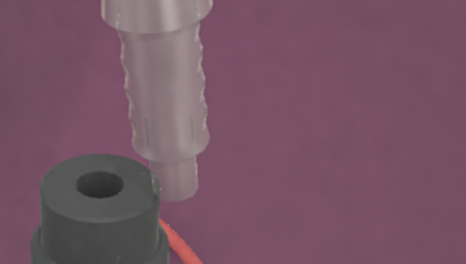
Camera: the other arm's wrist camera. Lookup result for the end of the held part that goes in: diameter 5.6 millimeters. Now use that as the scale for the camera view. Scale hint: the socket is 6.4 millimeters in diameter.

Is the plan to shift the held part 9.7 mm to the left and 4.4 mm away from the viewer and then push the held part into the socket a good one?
Not yet. Swing the held part's tail end 7° to the right and 4° away from the viewer, pivoting on its leading end. Then make that move, and push it straight in.
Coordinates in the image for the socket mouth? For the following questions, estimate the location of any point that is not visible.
[99, 184]
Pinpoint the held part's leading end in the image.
[175, 188]
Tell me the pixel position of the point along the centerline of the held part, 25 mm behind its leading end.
[156, 9]
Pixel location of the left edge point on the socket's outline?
[75, 183]
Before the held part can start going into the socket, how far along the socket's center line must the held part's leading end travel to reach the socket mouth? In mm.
2.6 mm
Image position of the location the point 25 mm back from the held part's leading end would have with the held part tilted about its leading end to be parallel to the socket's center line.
[184, 1]
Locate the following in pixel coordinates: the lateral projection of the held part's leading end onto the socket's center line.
[99, 167]
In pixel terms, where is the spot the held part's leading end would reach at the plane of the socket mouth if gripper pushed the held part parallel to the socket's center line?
[175, 205]
